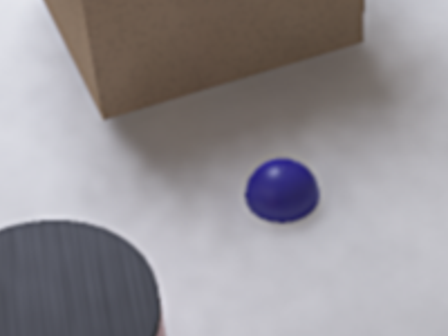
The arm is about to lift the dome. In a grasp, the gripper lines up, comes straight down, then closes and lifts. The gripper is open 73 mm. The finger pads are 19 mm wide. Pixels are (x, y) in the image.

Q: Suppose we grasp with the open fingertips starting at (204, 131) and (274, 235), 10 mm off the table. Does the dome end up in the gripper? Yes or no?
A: No
